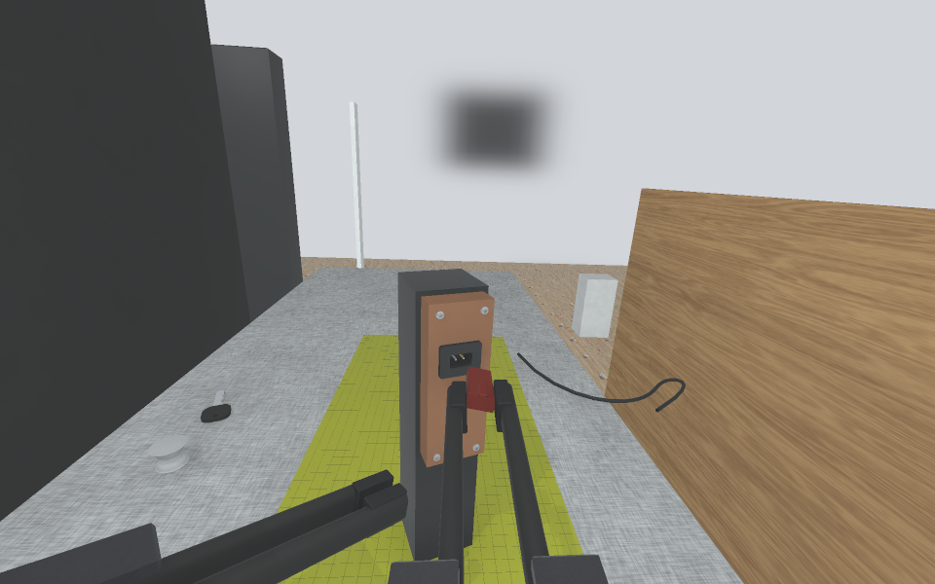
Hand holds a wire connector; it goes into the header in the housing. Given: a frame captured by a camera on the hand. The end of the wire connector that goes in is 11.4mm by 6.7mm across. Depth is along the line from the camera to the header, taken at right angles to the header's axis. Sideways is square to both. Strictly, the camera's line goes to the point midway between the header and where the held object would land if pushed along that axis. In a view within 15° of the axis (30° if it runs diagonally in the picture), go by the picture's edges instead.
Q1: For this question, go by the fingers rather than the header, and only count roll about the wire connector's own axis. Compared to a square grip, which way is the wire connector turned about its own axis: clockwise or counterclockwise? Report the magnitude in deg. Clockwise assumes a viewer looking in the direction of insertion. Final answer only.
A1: clockwise, 15°
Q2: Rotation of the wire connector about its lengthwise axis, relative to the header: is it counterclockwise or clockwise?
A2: clockwise
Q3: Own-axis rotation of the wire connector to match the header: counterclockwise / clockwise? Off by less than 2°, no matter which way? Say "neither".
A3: counterclockwise
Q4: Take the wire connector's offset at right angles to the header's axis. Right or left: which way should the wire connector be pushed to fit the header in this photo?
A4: It should be pushed to the left.
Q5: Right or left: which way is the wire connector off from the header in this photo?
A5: It's off to the right.
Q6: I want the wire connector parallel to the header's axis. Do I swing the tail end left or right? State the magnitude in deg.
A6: right, 19°
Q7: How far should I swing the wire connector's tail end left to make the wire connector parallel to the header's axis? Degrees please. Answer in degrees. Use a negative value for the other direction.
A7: -19
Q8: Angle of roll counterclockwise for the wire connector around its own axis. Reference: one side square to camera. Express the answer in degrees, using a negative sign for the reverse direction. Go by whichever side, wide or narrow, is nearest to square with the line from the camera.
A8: -18
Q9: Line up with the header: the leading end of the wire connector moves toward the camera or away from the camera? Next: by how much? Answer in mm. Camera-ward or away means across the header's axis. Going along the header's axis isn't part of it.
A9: toward, 6.8 mm
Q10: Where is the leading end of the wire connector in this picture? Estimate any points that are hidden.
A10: x=478, y=373
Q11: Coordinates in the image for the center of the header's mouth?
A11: x=461, y=360
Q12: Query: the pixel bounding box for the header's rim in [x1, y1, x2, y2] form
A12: [449, 352, 472, 368]
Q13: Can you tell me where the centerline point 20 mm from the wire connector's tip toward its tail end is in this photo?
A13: x=480, y=398
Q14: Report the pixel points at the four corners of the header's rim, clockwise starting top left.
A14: x=450, y=355, x=472, y=352, x=471, y=365, x=449, y=368
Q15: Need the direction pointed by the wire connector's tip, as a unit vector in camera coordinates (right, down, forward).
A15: [-0.02, -0.36, 0.93]
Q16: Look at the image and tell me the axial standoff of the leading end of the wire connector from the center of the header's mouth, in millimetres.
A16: 8.6 mm
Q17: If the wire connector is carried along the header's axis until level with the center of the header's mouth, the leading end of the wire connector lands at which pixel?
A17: x=471, y=365
